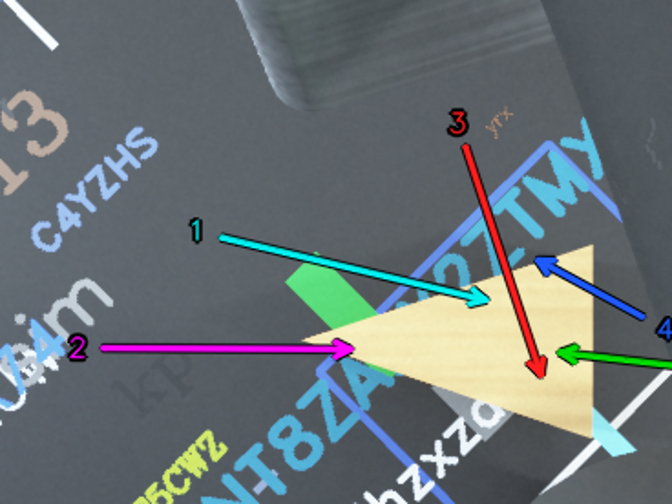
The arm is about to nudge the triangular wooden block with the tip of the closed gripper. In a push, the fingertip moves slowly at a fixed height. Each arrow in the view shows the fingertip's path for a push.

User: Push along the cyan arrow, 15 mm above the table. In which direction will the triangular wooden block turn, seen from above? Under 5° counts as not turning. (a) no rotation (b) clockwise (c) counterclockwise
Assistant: a
